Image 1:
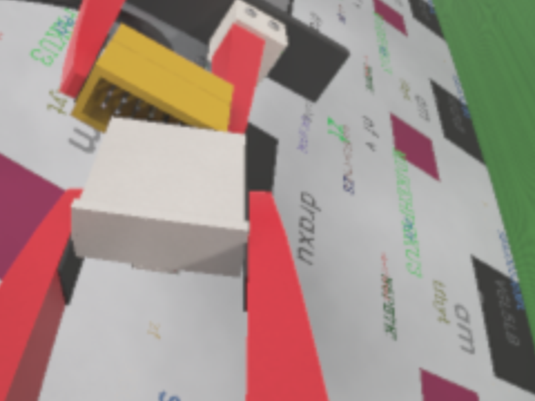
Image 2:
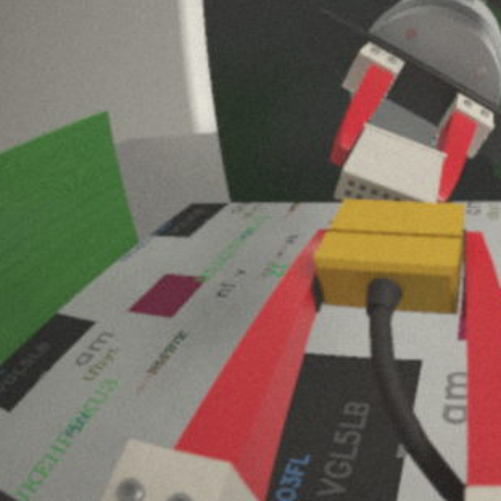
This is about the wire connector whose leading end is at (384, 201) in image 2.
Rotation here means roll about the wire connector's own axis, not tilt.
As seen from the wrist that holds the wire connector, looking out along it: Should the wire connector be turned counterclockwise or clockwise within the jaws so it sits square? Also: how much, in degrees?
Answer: Counterclockwise, 8°
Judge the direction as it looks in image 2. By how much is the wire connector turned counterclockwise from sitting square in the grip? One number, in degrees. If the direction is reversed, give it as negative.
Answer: +8
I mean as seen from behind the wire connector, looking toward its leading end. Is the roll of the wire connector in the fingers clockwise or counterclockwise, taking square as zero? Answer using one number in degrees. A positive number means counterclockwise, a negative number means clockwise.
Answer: -8
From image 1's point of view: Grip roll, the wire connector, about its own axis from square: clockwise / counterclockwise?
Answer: Clockwise
